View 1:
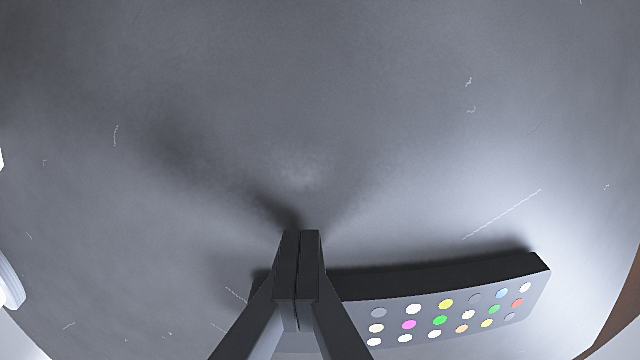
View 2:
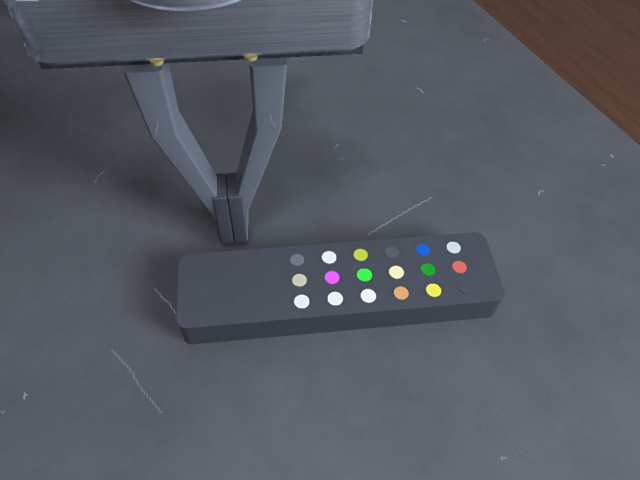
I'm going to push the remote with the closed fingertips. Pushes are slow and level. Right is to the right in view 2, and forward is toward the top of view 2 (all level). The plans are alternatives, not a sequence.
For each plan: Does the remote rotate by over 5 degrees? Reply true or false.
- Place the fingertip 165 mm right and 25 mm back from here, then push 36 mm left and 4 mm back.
false
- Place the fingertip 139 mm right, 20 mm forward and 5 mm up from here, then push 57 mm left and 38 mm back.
true
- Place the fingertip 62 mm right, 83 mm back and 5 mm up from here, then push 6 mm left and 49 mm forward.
false
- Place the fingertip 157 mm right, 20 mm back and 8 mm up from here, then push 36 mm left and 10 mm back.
false
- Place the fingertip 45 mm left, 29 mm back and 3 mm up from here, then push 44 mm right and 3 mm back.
false
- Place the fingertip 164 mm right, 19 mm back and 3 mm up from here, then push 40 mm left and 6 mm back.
false
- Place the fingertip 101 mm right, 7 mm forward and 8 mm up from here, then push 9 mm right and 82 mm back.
true
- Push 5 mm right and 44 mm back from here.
true
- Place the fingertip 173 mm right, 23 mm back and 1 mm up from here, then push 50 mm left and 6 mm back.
false
